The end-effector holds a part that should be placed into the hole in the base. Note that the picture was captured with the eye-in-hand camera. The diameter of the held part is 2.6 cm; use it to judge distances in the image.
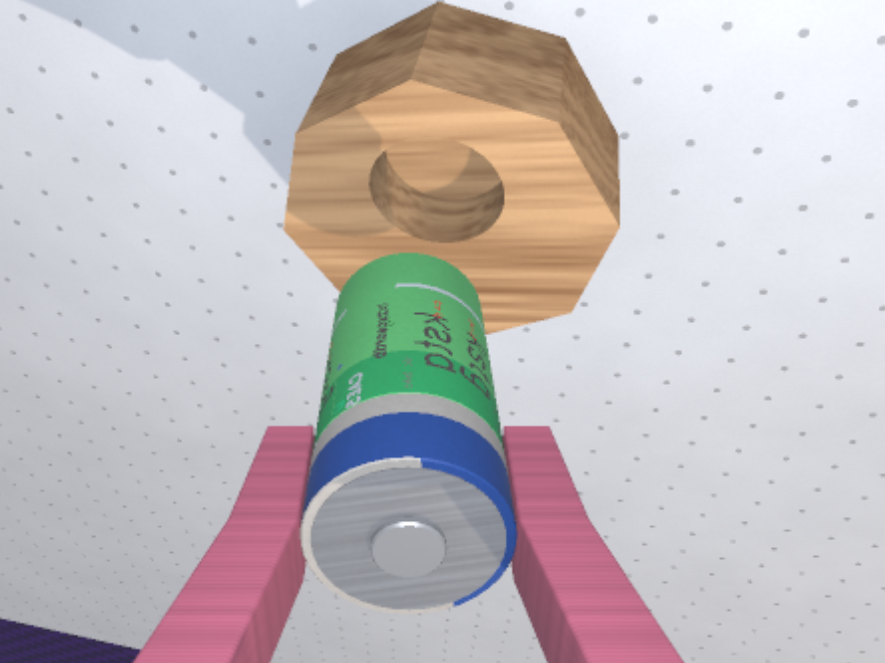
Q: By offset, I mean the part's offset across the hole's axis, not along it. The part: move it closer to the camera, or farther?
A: Closer
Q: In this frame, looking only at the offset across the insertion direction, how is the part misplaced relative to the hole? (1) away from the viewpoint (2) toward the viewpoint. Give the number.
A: 1
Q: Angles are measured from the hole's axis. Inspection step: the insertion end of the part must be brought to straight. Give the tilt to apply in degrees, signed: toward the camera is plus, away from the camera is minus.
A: 19°
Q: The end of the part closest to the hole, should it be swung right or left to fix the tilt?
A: It should be swung right.
